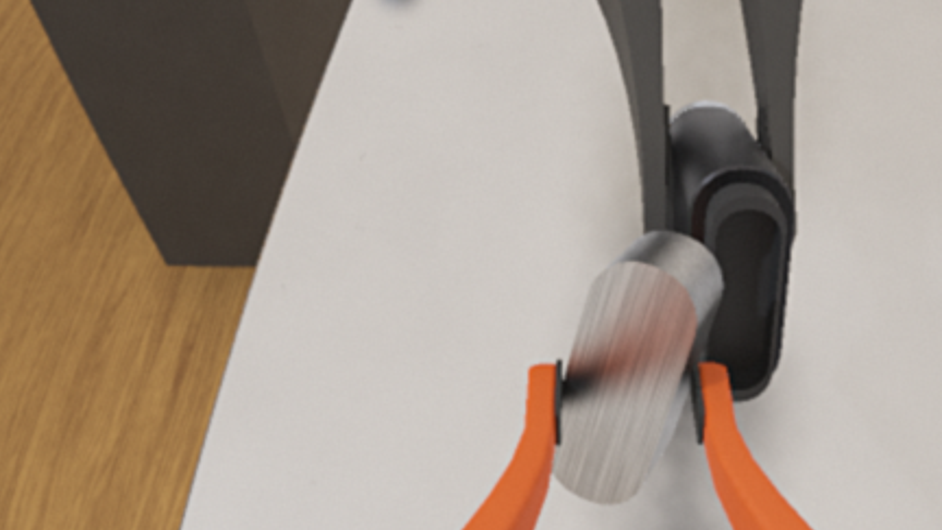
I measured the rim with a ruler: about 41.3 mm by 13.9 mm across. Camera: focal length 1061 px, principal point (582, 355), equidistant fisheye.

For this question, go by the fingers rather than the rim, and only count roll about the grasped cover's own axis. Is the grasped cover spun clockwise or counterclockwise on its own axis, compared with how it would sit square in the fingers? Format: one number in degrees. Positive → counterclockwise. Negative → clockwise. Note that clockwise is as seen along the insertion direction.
-15
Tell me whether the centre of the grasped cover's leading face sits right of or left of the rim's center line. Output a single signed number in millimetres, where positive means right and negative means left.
-19
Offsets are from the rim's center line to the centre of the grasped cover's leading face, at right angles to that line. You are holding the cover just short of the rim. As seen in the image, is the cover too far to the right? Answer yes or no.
No
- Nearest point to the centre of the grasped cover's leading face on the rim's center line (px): (753, 329)
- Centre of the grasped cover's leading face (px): (647, 350)
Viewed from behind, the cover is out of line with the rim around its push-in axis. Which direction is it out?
Clockwise
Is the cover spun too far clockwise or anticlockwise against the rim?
clockwise
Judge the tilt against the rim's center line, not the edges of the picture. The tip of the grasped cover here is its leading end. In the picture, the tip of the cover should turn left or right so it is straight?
left
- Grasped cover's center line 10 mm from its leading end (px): (629, 374)
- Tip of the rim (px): (743, 303)
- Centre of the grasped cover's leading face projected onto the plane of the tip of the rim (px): (644, 323)
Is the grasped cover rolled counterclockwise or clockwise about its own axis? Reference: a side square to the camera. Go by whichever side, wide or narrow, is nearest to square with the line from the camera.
Counterclockwise
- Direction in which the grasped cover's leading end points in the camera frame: [0.36, -0.39, 0.85]
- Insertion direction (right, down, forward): [0.00, -0.42, 0.91]
